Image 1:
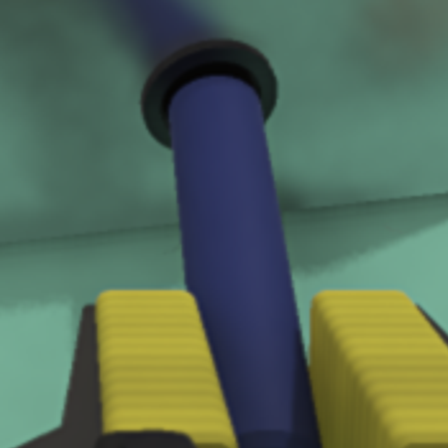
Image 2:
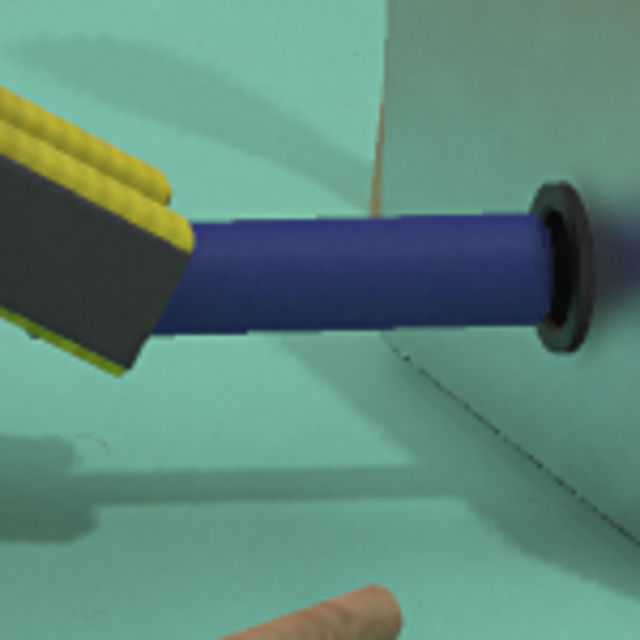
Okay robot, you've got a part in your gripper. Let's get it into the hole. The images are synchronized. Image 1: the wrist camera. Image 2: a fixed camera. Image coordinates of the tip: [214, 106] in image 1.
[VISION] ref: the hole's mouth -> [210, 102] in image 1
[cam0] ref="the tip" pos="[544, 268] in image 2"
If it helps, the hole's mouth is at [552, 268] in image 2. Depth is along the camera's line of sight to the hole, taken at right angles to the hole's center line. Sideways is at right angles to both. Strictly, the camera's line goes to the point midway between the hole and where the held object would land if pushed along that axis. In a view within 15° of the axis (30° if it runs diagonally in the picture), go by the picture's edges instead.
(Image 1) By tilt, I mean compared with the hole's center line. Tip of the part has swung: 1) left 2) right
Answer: 2
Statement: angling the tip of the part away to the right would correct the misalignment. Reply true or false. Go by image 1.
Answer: false
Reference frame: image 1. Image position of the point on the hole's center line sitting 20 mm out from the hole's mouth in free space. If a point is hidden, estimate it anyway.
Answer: [256, 217]
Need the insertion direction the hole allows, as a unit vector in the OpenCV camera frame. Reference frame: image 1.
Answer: [-0.16, -0.62, 0.77]
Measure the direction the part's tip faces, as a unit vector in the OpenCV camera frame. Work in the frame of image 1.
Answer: [0.00, -0.63, 0.77]
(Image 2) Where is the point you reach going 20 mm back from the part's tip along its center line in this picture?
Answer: [342, 274]
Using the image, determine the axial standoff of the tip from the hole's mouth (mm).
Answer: 1 mm
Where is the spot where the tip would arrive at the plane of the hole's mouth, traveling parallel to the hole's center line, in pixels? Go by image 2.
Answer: [552, 268]
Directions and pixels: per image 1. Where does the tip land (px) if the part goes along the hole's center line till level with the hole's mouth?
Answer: [212, 101]
